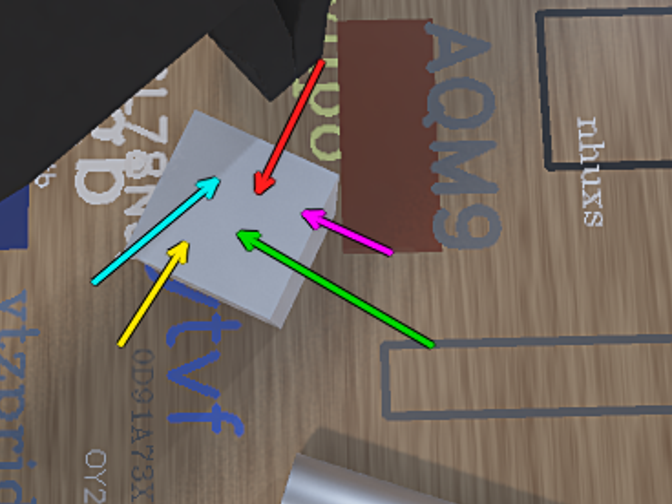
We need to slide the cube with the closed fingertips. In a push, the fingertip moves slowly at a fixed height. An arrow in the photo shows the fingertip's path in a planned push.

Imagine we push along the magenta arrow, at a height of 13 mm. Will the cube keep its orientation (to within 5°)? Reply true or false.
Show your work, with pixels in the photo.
The push goes from (390, 252) to (305, 213).
In the photo, it goes mostly left.
The center of mass is at (242, 230). Projected to the push's height, it's at (245, 236).
The push's line passes above the center of mass.
Pushing left, above the center of mass, turns it counterclockwise.
Answer: false
